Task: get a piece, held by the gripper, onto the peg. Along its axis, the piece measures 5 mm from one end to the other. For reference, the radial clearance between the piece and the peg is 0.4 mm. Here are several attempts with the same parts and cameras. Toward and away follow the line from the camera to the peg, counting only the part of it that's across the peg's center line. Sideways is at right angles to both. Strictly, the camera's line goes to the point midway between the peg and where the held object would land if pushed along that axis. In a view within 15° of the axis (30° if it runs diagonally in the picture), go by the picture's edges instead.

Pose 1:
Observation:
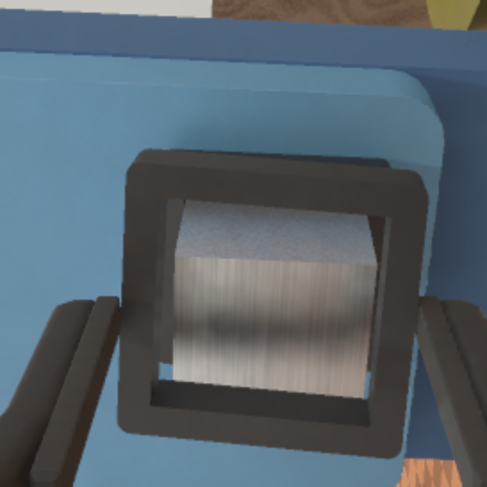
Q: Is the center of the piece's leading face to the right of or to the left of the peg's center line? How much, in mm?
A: 0 mm
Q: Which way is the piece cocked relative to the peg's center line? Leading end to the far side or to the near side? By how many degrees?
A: Far side, 8°
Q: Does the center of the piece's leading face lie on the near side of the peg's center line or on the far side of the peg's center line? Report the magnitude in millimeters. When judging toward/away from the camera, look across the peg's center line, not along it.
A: Near side, 9 mm
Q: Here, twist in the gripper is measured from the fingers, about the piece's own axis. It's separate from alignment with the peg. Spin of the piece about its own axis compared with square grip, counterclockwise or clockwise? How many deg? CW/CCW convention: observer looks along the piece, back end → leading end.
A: Clockwise, 4°
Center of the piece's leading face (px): (269, 291)

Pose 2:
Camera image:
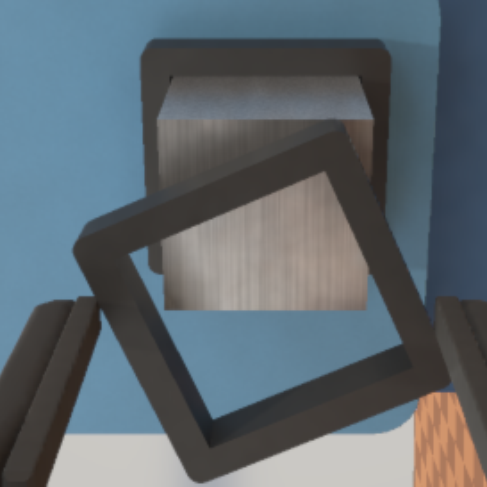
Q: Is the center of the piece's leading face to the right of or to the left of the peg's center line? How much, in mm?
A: 0 mm
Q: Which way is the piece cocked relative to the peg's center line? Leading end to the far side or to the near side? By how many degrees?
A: Far side, 5°
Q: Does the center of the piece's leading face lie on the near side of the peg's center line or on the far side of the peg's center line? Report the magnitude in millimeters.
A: Far side, 8 mm
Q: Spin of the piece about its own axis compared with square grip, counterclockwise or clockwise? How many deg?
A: Counterclockwise, 24°
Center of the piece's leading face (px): (265, 291)

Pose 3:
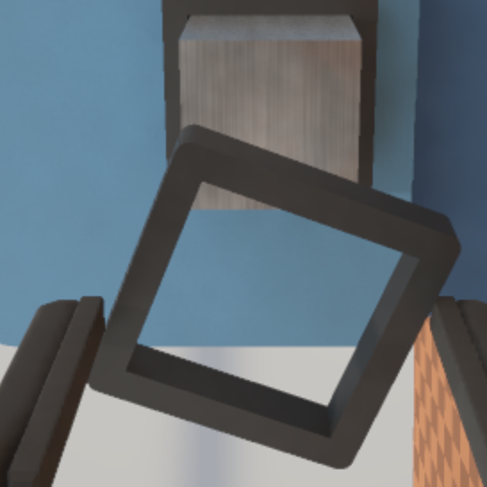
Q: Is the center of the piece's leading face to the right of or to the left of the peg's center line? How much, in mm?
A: 0 mm
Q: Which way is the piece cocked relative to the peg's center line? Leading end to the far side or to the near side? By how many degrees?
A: Near side, 3°
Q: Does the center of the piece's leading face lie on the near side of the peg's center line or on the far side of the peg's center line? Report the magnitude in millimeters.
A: Far side, 12 mm
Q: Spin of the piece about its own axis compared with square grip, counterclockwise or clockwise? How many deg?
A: Clockwise, 21°
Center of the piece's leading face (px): (269, 288)

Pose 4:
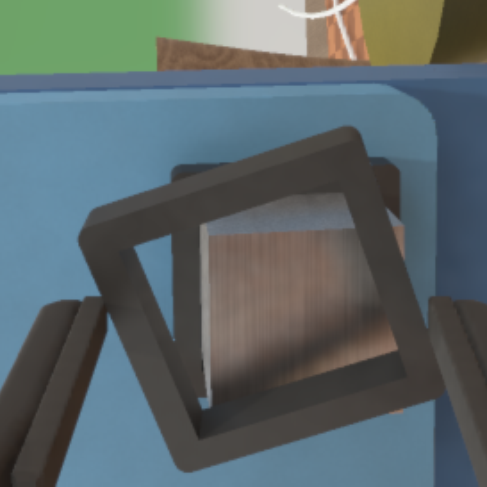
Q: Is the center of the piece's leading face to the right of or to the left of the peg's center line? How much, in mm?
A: Left, 3 mm
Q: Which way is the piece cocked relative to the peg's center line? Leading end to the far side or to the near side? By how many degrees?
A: Near side, 5°
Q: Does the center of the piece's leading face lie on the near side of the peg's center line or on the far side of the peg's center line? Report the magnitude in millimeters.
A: Near side, 8 mm
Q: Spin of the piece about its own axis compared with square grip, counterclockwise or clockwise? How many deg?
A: Counterclockwise, 19°
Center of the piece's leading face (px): (266, 290)

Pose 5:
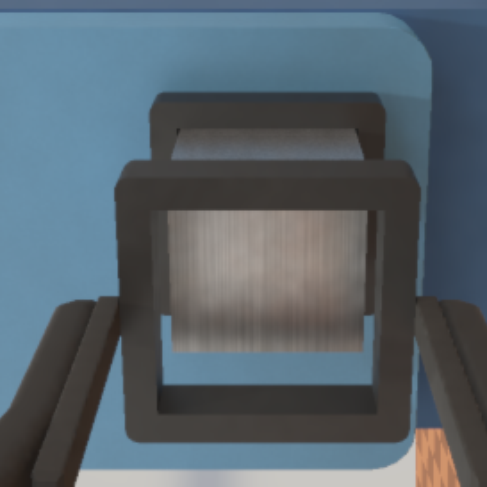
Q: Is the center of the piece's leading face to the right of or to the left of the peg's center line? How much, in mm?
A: 0 mm
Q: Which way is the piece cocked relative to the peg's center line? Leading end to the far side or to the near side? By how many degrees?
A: 0°
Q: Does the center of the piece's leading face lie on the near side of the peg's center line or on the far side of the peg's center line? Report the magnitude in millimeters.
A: 0 mm
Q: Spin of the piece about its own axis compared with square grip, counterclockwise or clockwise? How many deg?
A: 0°
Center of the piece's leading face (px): (267, 290)

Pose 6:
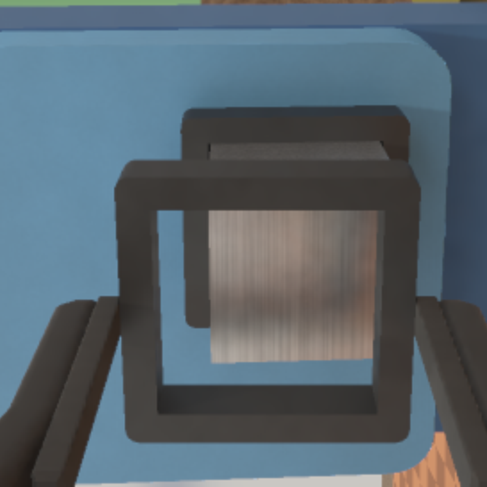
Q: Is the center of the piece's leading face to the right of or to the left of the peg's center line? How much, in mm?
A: Left, 4 mm
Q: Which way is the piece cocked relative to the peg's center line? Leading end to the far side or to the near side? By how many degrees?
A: 0°
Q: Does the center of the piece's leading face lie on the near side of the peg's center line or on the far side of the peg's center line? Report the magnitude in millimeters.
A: Near side, 3 mm
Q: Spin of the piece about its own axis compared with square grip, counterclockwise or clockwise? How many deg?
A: 0°
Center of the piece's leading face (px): (267, 290)

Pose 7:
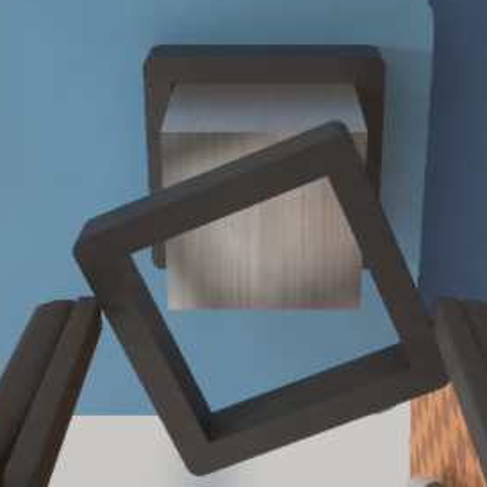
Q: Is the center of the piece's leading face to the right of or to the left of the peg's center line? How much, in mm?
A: 0 mm
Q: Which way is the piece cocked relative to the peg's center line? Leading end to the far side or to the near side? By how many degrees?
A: Far side, 4°
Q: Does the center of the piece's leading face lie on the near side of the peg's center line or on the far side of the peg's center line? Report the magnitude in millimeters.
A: Far side, 5 mm
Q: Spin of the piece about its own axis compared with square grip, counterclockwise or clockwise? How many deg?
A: Counterclockwise, 23°
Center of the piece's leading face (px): (265, 290)

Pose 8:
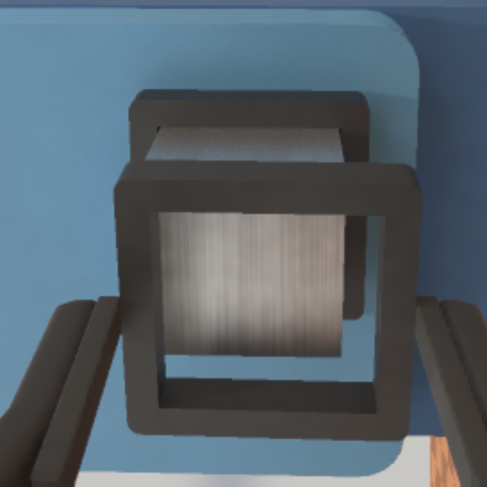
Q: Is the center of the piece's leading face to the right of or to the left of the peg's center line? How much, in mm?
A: Right, 3 mm
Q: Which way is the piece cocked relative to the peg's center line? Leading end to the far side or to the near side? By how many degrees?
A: Near side, 3°
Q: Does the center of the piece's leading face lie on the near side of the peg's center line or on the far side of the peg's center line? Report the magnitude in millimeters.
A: 0 mm
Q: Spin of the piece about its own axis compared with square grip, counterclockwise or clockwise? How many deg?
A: 0°
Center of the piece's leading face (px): (268, 288)
